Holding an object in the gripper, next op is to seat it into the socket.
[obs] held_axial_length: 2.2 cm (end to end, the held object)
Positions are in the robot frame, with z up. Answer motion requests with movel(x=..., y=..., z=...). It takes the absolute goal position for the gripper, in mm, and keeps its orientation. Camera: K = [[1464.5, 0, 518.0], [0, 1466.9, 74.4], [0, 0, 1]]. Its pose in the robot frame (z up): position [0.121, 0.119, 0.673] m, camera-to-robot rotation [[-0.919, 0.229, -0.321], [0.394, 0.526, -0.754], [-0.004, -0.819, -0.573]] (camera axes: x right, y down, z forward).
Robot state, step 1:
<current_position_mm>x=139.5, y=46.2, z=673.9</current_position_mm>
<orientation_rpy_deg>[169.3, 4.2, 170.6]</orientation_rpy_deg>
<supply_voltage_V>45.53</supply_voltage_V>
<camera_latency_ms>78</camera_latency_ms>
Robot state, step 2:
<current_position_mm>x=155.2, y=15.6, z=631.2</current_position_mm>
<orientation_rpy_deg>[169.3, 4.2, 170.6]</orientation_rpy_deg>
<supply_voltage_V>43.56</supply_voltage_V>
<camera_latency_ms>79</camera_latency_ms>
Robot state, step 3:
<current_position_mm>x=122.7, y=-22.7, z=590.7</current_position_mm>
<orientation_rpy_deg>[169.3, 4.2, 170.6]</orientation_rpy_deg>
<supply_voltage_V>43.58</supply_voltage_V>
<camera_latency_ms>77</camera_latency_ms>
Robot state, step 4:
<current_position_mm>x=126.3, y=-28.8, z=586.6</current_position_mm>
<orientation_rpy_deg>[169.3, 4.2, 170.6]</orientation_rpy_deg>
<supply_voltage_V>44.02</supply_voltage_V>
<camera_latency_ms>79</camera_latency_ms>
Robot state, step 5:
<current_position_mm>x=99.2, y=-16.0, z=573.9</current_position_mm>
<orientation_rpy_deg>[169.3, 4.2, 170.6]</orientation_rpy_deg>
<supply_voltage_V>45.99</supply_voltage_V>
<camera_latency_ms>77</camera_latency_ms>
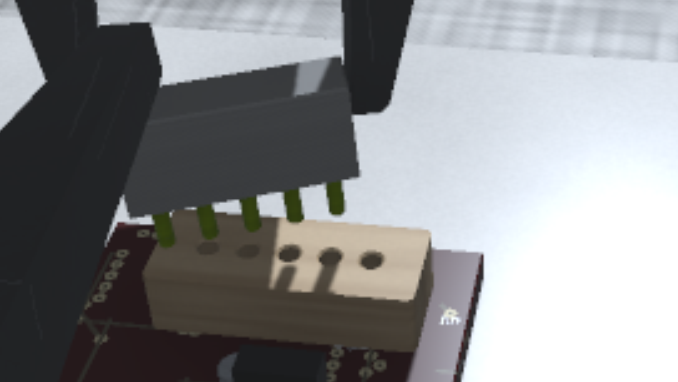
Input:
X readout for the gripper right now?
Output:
99.2

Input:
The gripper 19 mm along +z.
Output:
movel(x=99.2, y=-16.0, z=592.9)

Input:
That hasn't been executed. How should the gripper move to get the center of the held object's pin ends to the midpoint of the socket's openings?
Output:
movel(x=95.6, y=-14.5, z=569.5)

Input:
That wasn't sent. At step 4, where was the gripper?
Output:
x=126.3, y=-28.8, z=586.6
